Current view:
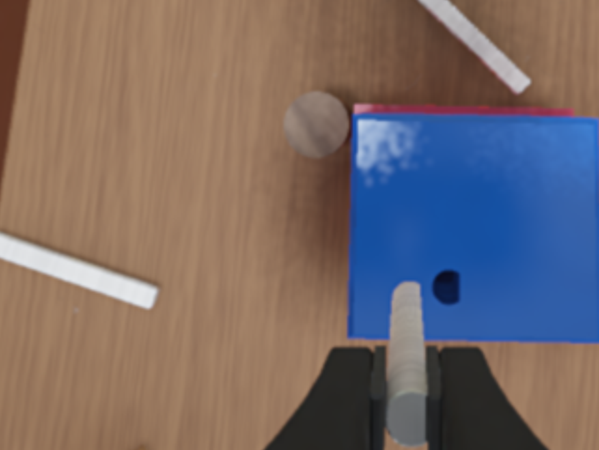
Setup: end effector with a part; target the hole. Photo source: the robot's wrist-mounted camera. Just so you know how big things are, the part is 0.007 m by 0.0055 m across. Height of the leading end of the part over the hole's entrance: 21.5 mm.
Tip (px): (409, 298)
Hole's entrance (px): (449, 287)
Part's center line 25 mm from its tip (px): (410, 336)
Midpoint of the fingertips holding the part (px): (406, 377)
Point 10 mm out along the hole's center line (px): (451, 298)
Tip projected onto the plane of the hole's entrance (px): (409, 275)
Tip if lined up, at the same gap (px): (455, 312)
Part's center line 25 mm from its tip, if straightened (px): (410, 336)
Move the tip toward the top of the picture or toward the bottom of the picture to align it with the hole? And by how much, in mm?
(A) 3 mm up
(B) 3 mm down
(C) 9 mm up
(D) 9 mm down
B
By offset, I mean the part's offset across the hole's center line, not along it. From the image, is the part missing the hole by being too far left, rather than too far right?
Yes
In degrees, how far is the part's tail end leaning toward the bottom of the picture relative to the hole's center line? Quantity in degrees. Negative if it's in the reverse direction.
0.0
